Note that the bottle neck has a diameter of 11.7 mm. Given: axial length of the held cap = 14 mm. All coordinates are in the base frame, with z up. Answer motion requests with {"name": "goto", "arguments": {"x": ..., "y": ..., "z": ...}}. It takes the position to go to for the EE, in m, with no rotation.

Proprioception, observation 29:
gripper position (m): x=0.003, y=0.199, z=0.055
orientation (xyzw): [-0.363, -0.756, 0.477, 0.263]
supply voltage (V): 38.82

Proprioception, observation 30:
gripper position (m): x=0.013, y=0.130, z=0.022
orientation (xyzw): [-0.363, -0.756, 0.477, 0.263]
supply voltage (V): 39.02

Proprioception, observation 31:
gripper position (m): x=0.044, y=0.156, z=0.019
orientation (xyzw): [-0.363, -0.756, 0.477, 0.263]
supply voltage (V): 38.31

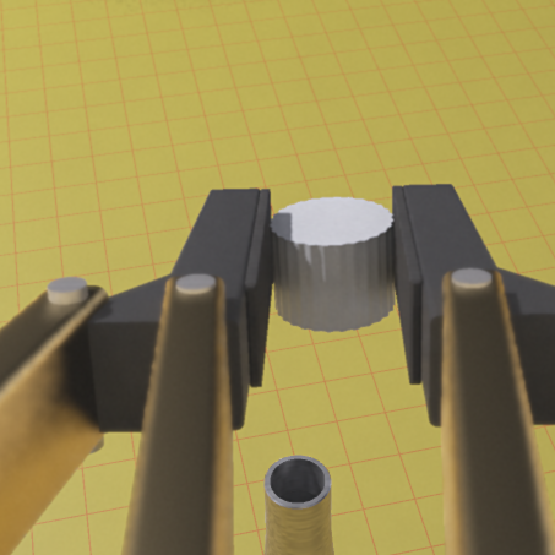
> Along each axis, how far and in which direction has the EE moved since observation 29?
x=0.041, y=-0.043, z=-0.036

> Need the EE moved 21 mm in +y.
{"name": "goto", "arguments": {"x": 0.044, "y": 0.177, "z": 0.019}}

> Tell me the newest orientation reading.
[-0.363, -0.756, 0.477, 0.263]
